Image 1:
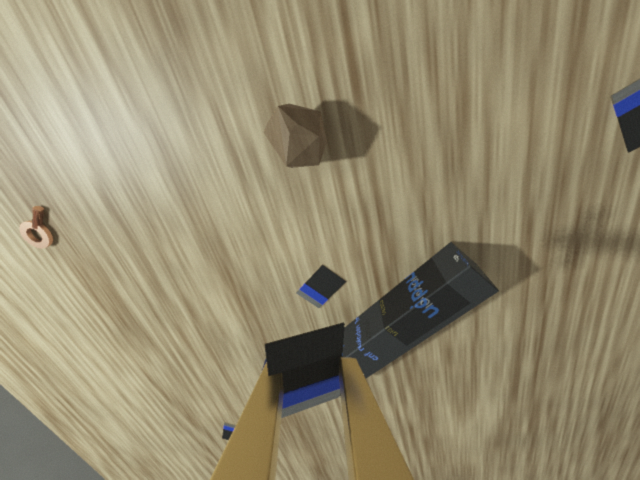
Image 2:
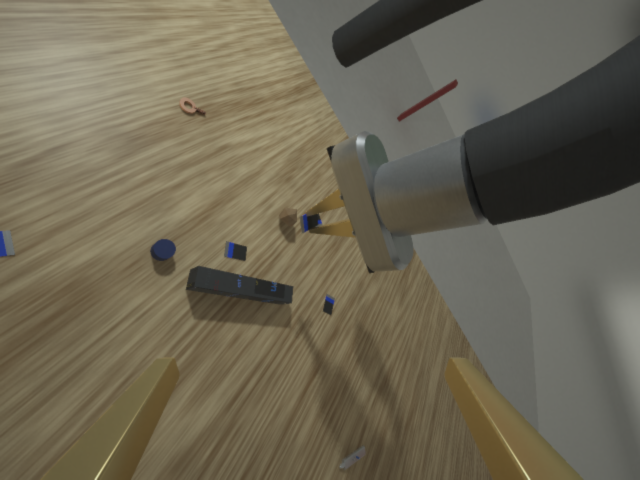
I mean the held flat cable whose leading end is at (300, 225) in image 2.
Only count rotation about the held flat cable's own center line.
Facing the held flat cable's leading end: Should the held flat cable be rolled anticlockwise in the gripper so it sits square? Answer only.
yes
